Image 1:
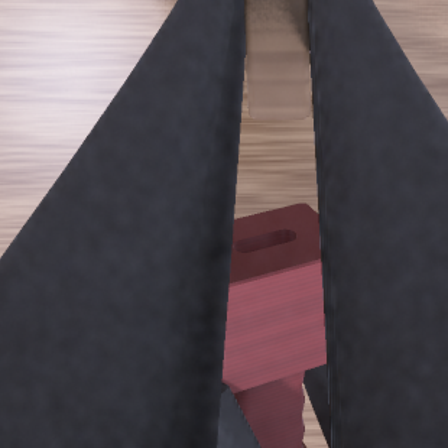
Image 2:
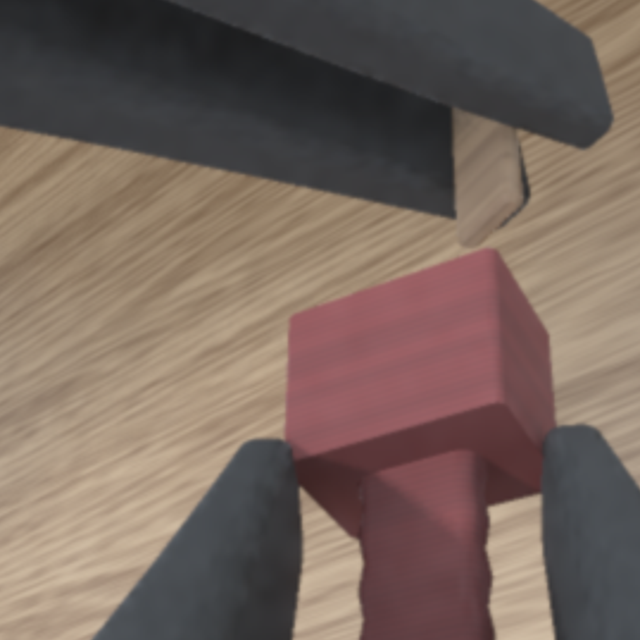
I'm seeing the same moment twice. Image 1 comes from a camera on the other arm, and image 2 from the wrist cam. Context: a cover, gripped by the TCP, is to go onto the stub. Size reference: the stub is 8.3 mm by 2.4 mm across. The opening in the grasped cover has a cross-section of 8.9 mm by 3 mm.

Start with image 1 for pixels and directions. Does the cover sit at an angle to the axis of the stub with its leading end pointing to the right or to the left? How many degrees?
1° right

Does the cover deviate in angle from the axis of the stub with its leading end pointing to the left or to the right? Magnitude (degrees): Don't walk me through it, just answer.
1° right

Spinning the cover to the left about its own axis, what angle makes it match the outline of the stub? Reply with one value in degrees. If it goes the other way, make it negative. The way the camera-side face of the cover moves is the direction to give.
+28

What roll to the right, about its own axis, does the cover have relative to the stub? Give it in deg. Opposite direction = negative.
+28

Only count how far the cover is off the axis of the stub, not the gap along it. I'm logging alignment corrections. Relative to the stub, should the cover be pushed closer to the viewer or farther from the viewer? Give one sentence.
It should be pushed farther from the viewer.

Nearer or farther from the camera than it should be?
nearer

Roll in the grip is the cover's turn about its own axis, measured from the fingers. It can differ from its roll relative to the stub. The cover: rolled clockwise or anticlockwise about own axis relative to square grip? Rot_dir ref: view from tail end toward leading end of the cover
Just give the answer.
Anticlockwise
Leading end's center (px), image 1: [265, 240]
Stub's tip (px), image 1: [279, 117]
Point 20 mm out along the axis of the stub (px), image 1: [283, 249]
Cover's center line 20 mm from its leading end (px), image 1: [266, 368]
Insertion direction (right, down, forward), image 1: [-0.06, -0.96, -0.27]
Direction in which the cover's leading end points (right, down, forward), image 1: [-0.04, -0.96, -0.29]
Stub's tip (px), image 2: [490, 225]
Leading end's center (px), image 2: [419, 325]
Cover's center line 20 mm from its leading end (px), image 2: [423, 520]
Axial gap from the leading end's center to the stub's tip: 14.2 mm
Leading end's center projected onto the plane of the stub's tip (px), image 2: [416, 208]
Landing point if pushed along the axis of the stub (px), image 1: [261, 140]

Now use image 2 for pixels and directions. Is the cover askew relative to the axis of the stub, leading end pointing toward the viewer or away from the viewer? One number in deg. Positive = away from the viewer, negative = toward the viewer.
-1

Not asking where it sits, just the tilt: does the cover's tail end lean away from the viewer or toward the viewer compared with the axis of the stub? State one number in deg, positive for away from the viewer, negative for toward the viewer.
+1
